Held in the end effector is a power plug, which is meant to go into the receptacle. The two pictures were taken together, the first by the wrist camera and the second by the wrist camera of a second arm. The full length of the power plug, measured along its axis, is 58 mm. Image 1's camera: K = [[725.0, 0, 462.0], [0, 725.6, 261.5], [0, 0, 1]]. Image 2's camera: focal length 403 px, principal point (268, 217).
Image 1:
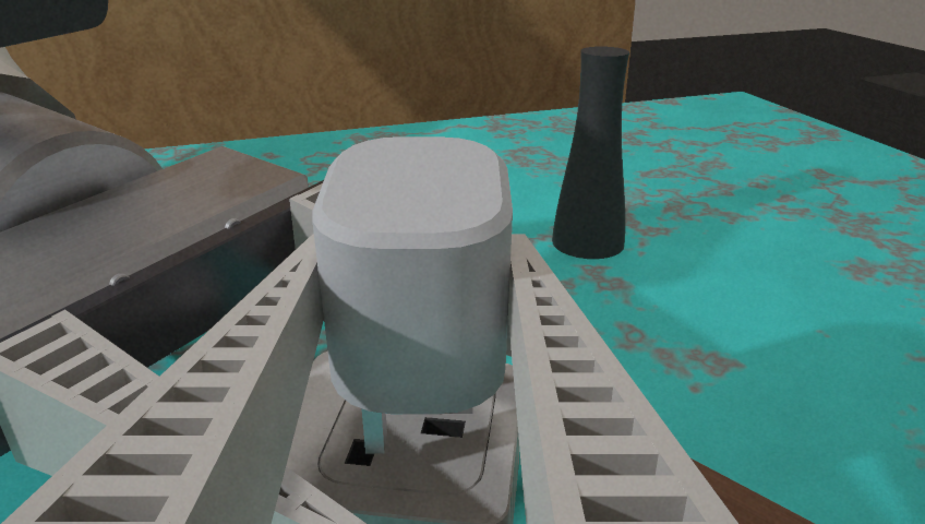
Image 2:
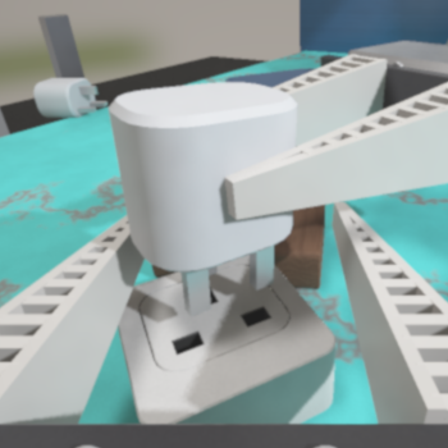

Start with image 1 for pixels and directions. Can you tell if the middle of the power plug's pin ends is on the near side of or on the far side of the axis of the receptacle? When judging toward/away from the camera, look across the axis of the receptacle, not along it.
Near side
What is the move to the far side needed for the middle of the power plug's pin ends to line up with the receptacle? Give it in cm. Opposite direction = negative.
0.43
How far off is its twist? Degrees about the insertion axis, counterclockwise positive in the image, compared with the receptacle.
+8
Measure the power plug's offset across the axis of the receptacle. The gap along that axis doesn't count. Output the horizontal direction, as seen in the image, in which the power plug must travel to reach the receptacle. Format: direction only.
left
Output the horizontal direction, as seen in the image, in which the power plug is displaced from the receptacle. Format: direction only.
right
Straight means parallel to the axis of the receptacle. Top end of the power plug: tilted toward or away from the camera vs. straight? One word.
toward
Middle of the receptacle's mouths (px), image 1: (412, 424)
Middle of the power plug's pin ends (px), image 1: (422, 409)
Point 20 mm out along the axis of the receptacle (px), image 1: (409, 355)
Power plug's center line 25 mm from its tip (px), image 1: (420, 321)
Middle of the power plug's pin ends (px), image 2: (216, 281)
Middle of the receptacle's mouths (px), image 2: (212, 309)
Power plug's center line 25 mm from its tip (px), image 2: (212, 212)
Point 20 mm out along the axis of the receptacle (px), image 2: (204, 259)
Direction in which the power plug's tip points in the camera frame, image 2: [-0.01, 0.88, 0.47]
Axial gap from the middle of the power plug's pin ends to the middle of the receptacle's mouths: 0.78 cm
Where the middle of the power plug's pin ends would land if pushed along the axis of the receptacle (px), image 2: (219, 299)
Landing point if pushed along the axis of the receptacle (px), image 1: (423, 435)
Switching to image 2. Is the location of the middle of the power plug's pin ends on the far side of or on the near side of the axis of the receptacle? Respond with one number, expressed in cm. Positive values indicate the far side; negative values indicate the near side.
0.42
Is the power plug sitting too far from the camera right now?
Yes
